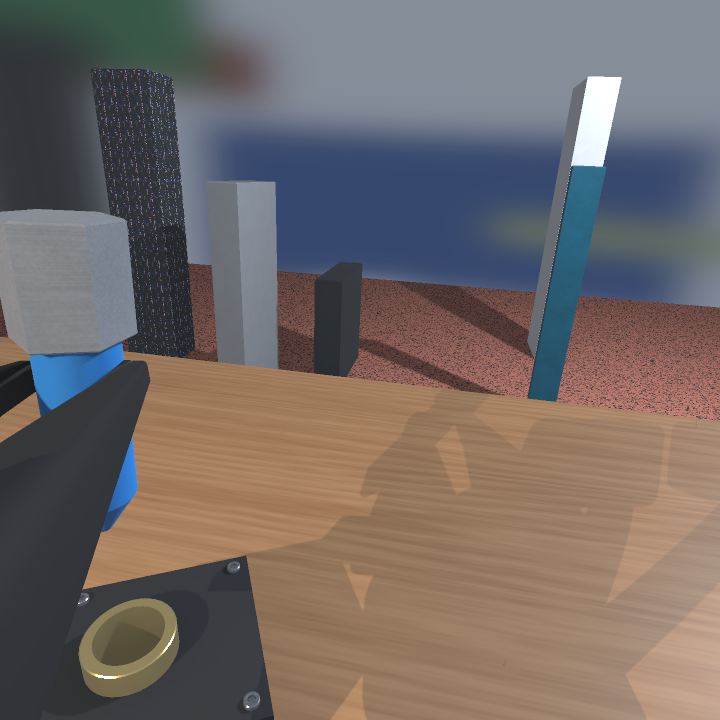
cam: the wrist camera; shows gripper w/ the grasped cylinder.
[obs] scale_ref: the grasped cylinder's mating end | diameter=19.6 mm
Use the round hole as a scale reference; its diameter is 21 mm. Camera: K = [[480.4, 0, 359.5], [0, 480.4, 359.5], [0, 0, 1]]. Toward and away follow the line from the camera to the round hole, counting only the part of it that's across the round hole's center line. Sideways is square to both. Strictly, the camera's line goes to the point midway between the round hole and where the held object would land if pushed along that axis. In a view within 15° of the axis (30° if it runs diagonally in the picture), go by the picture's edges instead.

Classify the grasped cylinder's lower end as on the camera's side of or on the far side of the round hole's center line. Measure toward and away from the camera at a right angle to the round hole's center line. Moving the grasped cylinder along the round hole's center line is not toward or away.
far side
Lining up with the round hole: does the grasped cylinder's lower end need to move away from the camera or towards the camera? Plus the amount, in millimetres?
1.0 mm towards
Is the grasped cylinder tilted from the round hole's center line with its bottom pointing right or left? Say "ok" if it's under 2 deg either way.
ok
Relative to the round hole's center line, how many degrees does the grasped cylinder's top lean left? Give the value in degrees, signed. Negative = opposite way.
-1.4
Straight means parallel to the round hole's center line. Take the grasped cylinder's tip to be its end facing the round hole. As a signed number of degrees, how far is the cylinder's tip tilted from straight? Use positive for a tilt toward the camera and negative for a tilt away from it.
-1.6°
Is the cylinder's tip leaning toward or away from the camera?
It's leaning away from the camera.
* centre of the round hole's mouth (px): x=129, y=634
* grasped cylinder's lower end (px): x=103, y=526
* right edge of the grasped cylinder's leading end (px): x=112, y=524
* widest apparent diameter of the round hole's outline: 79 px
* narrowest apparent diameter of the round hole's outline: 51 px
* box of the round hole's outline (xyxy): [91, 606, 164, 665]
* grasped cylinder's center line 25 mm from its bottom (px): x=92, y=451
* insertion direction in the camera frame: [-0.04, 0.93, 0.36]
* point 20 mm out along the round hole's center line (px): x=120, y=585
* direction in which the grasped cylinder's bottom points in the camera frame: [-0.08, 0.93, 0.37]
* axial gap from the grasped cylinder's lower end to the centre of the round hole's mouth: 42.0 mm
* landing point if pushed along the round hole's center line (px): x=123, y=633
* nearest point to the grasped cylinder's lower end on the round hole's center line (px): x=110, y=526
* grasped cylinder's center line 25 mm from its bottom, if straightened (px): x=89, y=450
